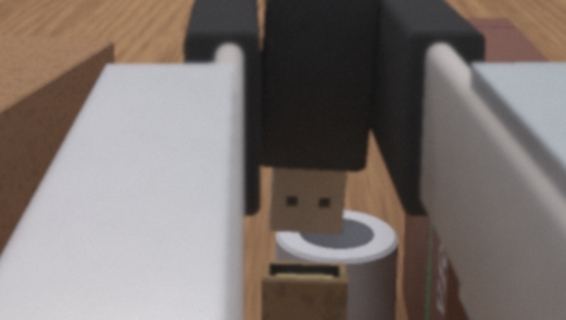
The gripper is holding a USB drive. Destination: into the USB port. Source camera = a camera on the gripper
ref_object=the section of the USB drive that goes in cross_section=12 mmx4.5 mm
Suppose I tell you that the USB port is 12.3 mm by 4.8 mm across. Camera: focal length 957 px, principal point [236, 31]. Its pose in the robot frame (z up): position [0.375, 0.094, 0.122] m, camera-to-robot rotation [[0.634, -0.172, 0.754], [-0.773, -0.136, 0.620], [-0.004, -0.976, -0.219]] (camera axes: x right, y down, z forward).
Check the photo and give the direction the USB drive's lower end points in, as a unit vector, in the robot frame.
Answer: [0.00, 0.07, -1.00]
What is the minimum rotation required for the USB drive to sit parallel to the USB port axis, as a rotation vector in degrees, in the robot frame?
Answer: [-4, 0, 0]
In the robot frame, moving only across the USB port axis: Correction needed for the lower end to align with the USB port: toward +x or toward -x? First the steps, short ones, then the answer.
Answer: Move to the right ≈ 0.0 mm, along [0.58, -0.82, 0.00]
Move away from the viewer ≈ 3.9 mm, along [0.82, 0.58, 0.00]
x: 0.0 × 0.58 + 3.9 × 0.82 = 3.2 mm
Answer: +x
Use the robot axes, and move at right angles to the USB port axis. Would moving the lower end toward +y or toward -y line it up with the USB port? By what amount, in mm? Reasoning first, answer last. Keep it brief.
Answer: Move to the right ≈ 0.0 mm, along [0.58, -0.82, 0.00]
Move away from the viewer ≈ 3.9 mm, along [0.82, 0.58, 0.00]
y: 0.0 × -0.82 + 3.9 × 0.58 = 2.3 mm
Answer: +y, 2.3 mm
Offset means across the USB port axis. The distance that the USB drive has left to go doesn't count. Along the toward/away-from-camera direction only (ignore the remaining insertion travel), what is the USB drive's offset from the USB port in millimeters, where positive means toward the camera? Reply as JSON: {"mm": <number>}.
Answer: {"mm": 3.9}
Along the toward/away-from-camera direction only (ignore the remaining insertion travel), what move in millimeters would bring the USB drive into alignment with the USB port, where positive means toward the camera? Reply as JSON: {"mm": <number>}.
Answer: {"mm": -3.9}
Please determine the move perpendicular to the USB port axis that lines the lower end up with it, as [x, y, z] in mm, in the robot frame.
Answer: [3.2, 2.2, 0.0]
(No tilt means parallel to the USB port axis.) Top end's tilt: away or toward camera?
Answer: toward
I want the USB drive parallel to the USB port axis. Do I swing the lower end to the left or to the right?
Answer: Right
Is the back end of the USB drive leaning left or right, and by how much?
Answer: Right, 3°
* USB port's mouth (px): [304, 270]
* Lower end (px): [304, 227]
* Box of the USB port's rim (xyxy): [268, 263, 340, 277]
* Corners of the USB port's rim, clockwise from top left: [269, 263], [339, 264], [340, 277], [268, 275]
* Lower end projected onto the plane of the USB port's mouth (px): [304, 280]
